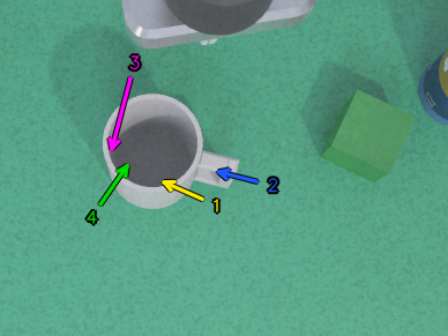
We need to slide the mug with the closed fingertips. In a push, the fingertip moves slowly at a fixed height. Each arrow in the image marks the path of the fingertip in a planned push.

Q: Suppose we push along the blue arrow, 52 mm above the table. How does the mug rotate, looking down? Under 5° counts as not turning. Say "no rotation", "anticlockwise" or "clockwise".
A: no rotation
